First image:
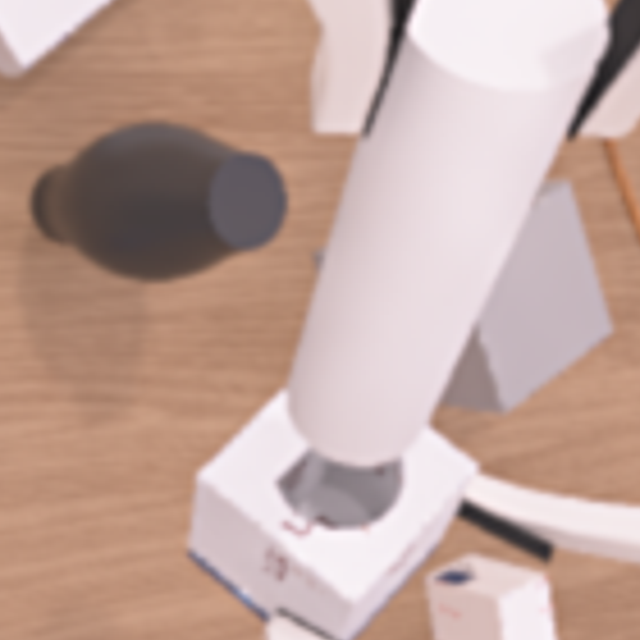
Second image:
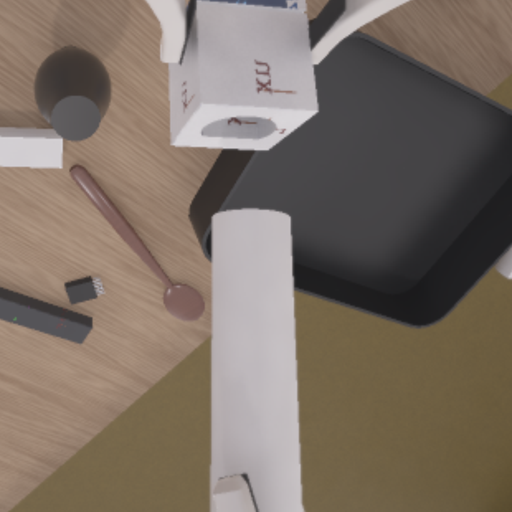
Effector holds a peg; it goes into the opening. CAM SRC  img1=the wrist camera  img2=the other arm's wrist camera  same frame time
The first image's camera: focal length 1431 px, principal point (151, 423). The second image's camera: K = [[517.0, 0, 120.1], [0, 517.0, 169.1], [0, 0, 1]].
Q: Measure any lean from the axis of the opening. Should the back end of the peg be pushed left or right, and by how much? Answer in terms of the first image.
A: Left, 2°
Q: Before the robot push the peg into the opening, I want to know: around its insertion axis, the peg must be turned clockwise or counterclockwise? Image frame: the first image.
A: Counterclockwise
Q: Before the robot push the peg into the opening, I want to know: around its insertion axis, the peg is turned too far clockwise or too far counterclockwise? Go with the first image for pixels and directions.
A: Too far clockwise
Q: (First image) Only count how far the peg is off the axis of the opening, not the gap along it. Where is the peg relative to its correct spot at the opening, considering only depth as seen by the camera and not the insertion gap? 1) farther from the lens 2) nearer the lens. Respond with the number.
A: 2
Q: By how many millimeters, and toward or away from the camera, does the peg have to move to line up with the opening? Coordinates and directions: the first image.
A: 2.0 mm away from the camera.
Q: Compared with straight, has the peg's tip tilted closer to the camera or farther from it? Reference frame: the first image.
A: Closer to the camera.
